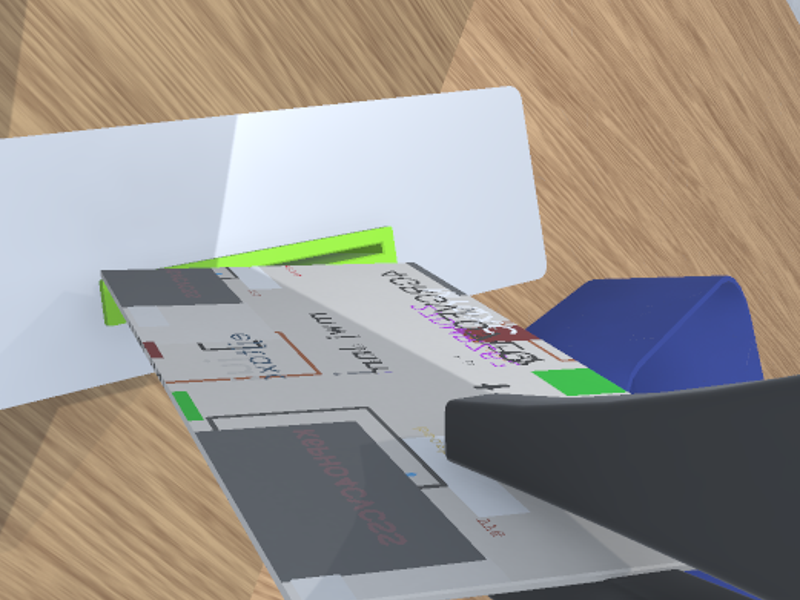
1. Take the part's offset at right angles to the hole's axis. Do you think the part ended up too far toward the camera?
Yes
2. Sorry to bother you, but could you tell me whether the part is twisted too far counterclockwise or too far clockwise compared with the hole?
Clockwise
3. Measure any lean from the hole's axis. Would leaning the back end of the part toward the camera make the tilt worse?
Yes
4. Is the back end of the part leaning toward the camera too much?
Yes
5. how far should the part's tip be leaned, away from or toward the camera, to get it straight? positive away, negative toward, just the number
-13°
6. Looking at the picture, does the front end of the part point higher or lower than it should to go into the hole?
higher
